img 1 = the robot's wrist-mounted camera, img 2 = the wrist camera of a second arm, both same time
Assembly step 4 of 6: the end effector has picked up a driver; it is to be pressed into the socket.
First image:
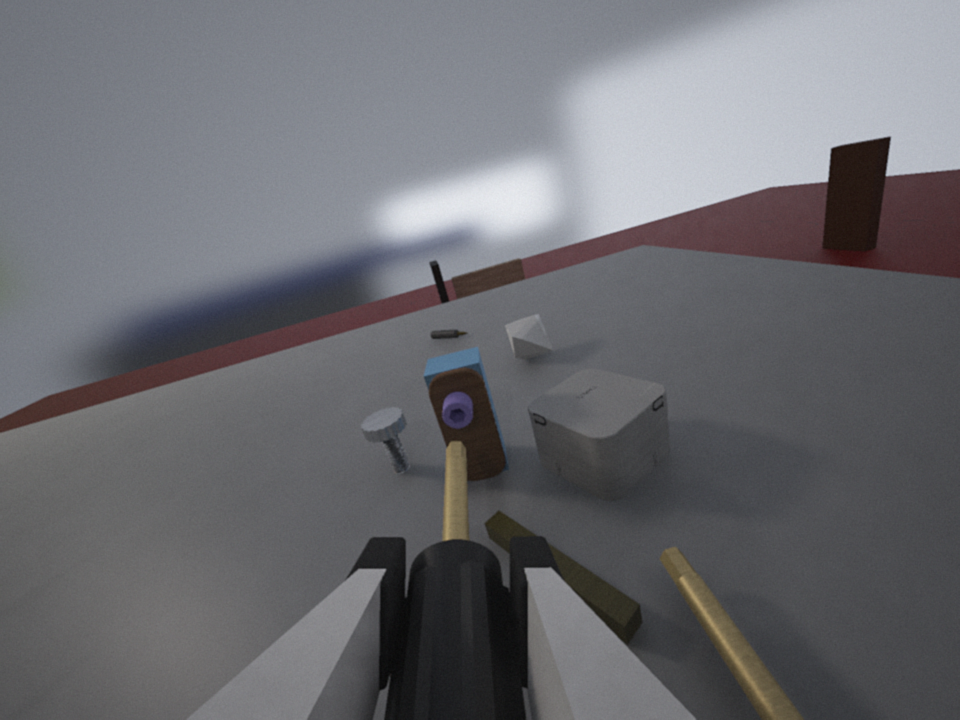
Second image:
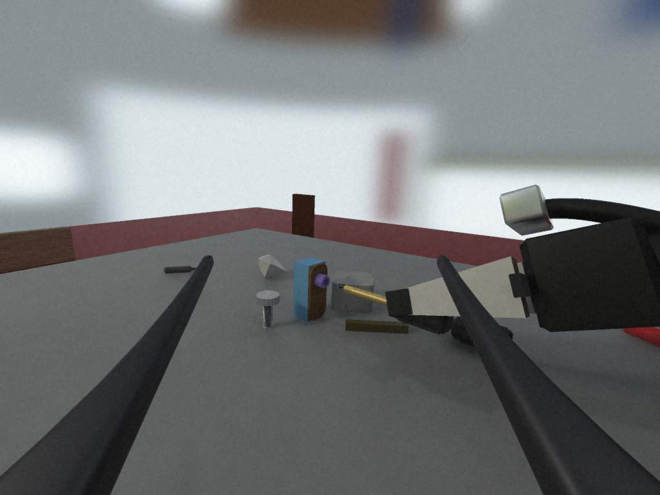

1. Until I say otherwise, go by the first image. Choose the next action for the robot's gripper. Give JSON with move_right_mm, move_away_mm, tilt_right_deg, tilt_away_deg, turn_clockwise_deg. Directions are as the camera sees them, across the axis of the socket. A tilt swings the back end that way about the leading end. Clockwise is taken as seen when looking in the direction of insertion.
{"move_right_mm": 0.0, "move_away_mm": 0.1, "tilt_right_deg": -1, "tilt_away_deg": 0, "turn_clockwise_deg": -15}
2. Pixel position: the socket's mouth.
(457, 415)
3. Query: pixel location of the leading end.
(456, 448)
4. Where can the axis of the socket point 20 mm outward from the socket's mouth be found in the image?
(456, 441)
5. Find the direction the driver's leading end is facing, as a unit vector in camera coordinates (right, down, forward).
[-0.06, -0.37, 0.93]
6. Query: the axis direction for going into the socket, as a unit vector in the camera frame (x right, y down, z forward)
[-0.03, -0.37, 0.93]
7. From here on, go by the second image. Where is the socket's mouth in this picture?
(325, 282)
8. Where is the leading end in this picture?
(345, 288)
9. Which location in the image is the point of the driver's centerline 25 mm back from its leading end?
(366, 295)
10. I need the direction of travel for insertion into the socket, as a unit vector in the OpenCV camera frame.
[-0.76, -0.18, 0.62]
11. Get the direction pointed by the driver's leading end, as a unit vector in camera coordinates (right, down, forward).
[-0.78, -0.18, 0.60]
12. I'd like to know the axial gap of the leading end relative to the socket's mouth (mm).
25
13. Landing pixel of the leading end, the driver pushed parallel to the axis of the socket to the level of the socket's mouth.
(325, 282)
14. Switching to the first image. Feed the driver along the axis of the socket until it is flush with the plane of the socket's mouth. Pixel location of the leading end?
(457, 415)
